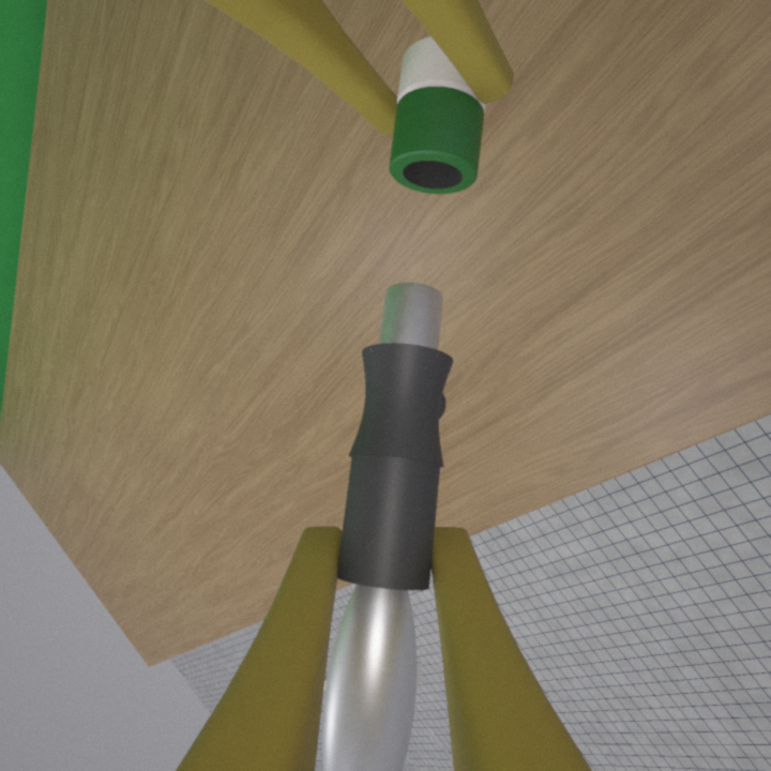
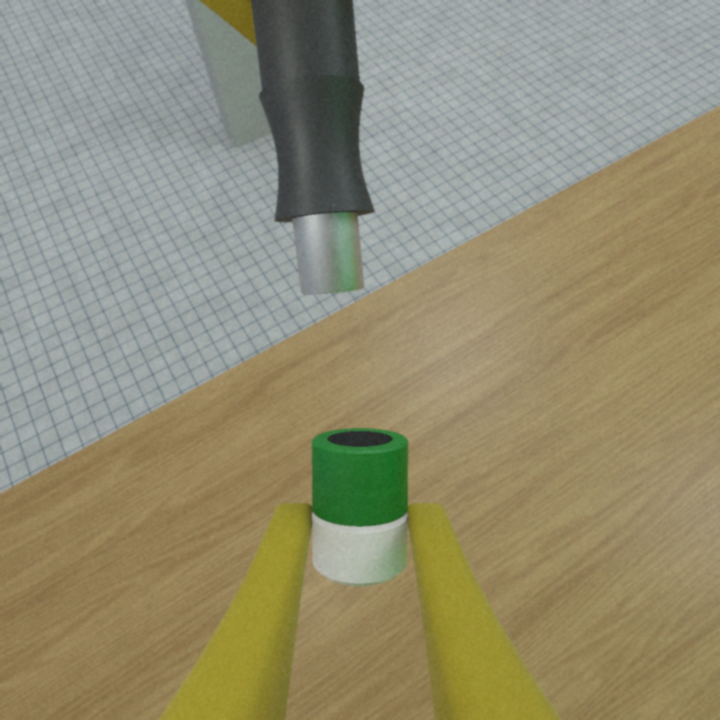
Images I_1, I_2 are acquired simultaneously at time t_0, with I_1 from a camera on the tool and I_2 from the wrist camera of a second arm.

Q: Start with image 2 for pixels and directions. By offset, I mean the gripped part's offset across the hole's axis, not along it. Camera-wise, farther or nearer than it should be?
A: Nearer
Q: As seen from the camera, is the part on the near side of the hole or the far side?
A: near
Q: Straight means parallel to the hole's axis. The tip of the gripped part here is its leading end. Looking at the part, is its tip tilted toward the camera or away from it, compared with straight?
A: away
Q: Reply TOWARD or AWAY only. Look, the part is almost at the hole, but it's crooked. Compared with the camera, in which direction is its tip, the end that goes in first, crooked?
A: AWAY
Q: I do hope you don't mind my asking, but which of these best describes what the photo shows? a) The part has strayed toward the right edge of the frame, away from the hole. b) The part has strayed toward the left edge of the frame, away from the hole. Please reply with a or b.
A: b
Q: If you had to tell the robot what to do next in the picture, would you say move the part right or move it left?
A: I'd say move it right.
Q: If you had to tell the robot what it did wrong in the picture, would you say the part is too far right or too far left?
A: I'd say it's too far left.
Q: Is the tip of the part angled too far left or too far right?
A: Too far right
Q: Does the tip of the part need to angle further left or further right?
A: Further left
